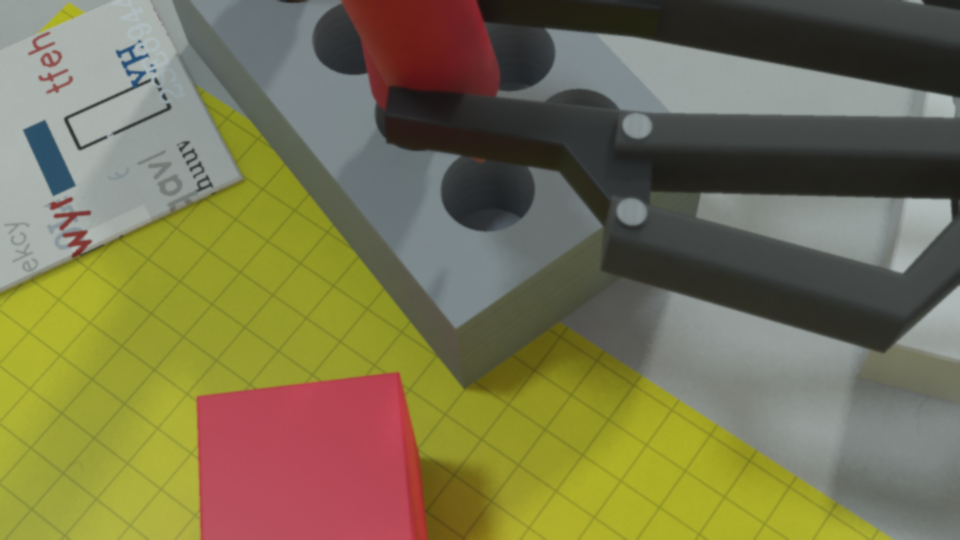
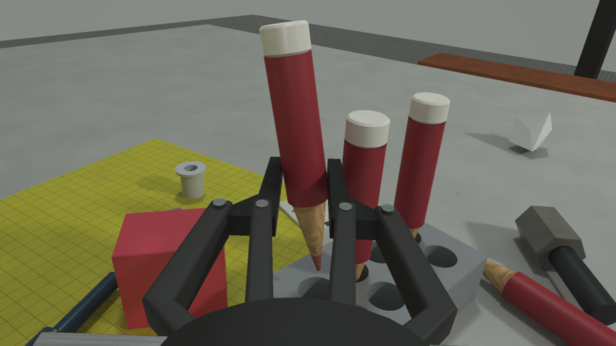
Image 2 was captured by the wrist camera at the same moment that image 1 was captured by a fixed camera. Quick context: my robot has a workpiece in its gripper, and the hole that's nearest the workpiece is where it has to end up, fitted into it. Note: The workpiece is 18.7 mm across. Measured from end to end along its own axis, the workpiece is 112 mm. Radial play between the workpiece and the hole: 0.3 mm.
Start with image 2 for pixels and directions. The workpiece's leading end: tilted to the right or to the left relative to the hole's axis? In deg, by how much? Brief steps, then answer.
Leading end at x=318, y=269
50 mm back along its center line: x=304, y=174
If it were straight, that would be at x=325, y=178
The difference has a component of 20.7 px to the left
At about 2.34 px/mm, that's 20.7 / 2.34 = 8.8 mm
Its top leans asin(8.8 / 50) = 10° that way, so its leading end points to the right
Answer: right, 10°
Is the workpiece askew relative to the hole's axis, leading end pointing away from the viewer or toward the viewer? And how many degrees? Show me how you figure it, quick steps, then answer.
If it were straight, the workpiece would be seen about 49° from end-on
It's seen about 55° from end-on
Its top leans 55 - 49 = 6° away from the viewer, so its leading end points toward the viewer
Answer: toward, 6°
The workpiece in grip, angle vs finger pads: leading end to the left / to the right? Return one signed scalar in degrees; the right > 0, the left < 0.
+9
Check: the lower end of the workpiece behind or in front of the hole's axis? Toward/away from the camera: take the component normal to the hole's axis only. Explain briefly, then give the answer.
Image 2: leading end at x=318, y=269, hole at x=317, y=290
Image 1: leading end at x=480, y=158, hole at x=487, y=189
Let g be the gap along the axis, d the offset away from image 2's camera, and s the offset to the right in image 2
s ≈ 0.0 mm
In image 2 it looks 9.6 mm out along the axis: 0.72 g + 0.69 d = 9.6
In image 1 it looks -0.9 mm across the axis (right is positive): -0.98 d + 0.22 s = -0.9
Solving: g = 12.5 mm, d = 0.9 mm
Answer: behind
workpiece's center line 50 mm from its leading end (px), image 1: x=433, y=52
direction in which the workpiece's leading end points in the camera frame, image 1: [0.15, 0.28, 0.95]
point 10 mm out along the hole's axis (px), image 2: x=318, y=275
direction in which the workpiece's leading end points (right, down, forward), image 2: [0.13, 0.92, 0.37]
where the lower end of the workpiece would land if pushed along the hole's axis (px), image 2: x=317, y=289
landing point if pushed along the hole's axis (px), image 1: x=483, y=189
